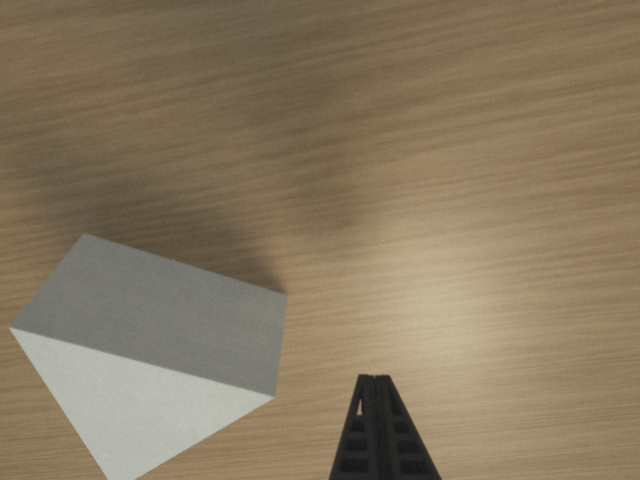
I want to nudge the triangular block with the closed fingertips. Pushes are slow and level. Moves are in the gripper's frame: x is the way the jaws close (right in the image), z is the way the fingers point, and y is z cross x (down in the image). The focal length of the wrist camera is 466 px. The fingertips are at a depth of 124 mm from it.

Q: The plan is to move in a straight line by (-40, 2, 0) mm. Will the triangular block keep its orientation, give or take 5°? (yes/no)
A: no
